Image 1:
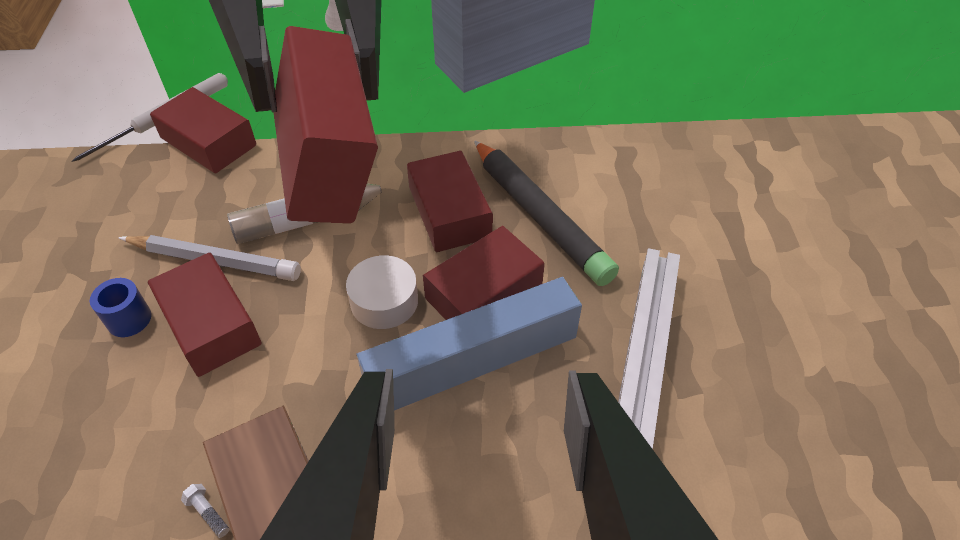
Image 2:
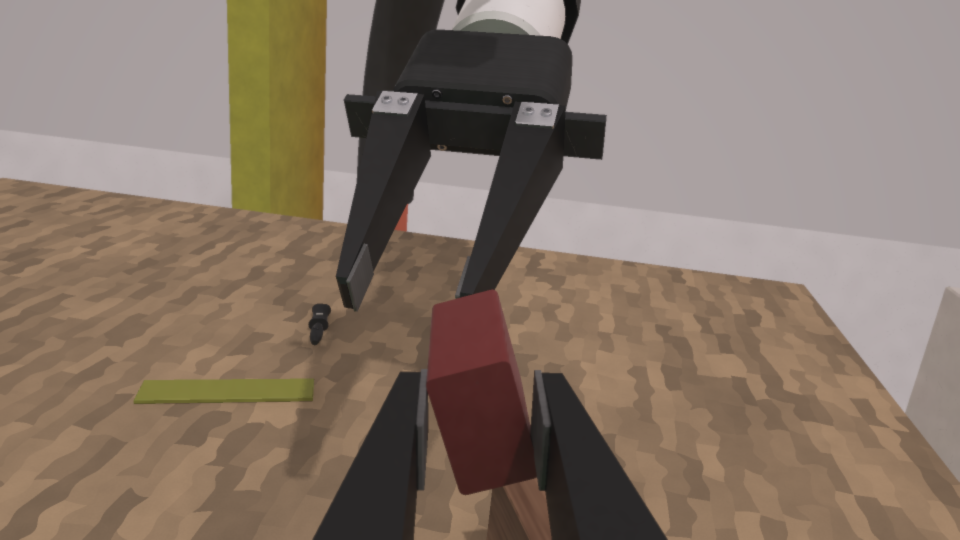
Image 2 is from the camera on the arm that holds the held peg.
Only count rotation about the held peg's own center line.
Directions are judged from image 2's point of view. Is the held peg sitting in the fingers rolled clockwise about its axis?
no
